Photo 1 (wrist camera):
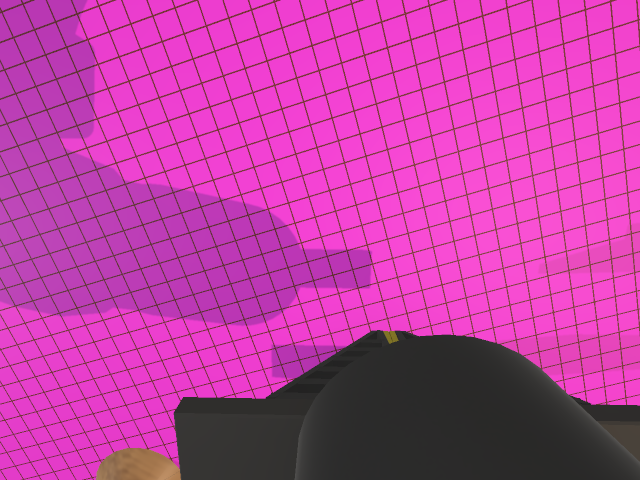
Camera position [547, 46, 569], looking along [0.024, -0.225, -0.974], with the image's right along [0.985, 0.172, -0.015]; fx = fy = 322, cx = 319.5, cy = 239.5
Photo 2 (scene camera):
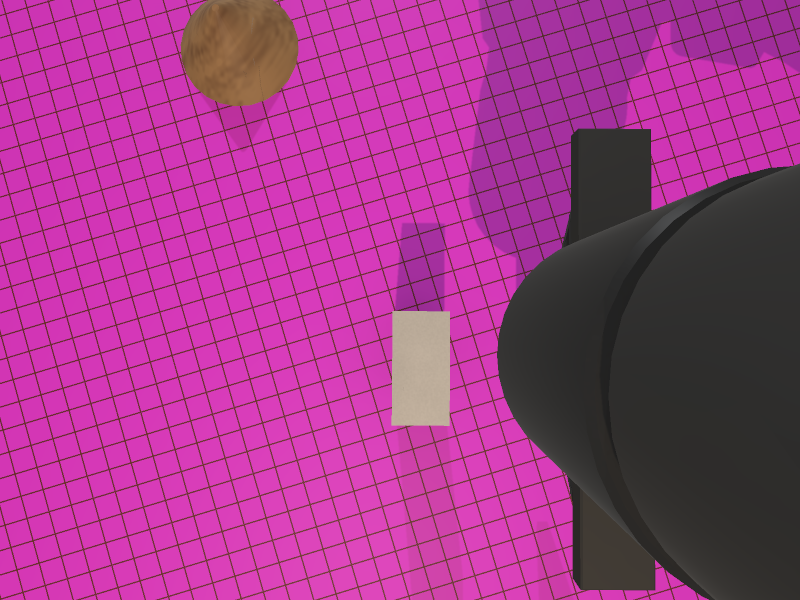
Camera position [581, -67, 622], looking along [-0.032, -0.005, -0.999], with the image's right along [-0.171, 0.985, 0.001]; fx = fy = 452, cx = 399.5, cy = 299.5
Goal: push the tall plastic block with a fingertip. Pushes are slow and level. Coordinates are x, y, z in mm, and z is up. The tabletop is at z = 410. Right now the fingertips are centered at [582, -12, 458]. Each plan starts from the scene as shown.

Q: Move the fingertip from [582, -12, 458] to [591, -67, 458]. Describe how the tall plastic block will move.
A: It starts to tip over.

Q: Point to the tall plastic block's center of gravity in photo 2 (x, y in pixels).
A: [417, 358]

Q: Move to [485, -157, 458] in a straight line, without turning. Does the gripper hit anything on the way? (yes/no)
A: no

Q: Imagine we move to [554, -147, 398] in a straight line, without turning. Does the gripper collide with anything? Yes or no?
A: Yes

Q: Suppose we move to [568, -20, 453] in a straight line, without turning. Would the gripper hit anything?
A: No
